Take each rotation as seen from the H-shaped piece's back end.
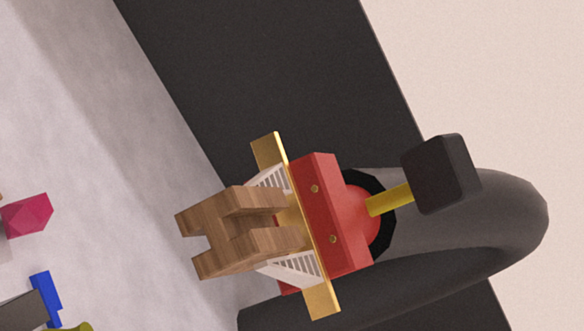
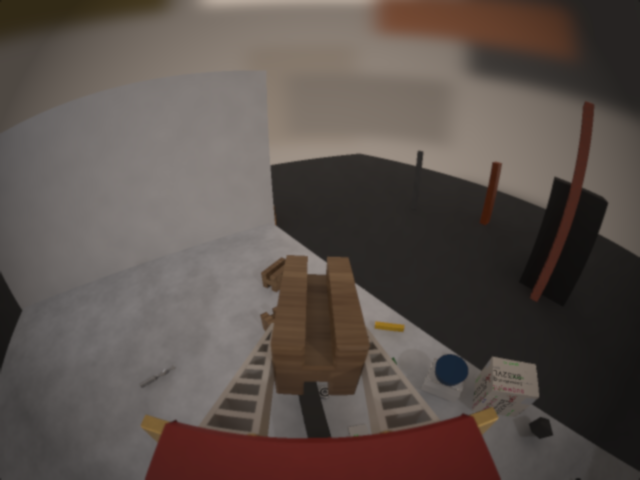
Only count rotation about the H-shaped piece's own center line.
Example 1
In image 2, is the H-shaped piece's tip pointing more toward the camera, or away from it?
away

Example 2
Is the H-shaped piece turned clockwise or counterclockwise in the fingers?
clockwise

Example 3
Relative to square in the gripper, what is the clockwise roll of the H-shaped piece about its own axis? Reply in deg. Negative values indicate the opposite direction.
4
